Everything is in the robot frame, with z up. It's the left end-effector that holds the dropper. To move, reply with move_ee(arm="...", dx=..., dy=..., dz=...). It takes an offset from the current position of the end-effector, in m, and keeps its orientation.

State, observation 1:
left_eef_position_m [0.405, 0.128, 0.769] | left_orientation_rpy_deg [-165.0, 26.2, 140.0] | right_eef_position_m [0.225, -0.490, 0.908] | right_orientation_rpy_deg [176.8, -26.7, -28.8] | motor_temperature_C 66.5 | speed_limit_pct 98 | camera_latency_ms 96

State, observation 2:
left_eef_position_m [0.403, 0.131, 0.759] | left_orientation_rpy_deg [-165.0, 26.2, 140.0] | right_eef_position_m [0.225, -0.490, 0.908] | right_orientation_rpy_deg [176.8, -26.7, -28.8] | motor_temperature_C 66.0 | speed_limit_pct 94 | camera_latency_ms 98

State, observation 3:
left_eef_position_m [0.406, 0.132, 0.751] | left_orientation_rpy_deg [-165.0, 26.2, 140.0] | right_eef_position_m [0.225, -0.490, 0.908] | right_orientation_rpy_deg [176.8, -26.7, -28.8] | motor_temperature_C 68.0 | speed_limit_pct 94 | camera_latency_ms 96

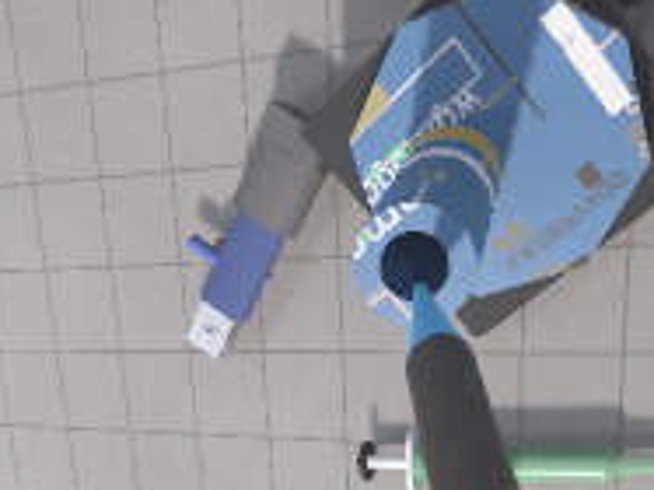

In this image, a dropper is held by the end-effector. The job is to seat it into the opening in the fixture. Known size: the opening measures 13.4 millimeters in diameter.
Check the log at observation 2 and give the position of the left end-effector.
[0.403, 0.131, 0.759]
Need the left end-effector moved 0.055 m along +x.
move_ee(arm="left", dx=0.055, dy=0.000, dz=0.000)
